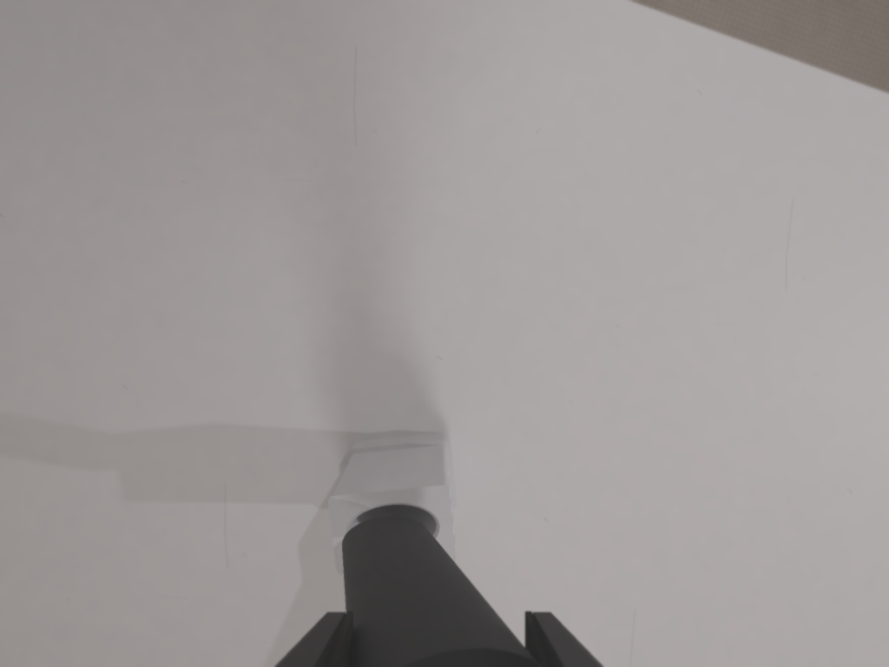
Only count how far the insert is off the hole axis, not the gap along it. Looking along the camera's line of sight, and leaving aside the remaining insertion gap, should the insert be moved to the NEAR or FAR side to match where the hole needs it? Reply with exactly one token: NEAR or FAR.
FAR

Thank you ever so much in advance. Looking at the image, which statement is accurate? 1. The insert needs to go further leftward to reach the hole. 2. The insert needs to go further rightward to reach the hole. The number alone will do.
2

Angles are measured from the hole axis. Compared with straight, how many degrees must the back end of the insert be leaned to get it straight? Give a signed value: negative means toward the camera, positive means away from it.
+17°

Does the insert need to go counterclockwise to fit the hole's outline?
Yes

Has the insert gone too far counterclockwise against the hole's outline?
No

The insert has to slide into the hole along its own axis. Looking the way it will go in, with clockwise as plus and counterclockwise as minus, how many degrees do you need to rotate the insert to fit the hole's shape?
-6°

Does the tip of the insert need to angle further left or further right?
Further right

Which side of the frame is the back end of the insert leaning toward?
Right

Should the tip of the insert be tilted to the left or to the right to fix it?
The tip should be tilted to the right.
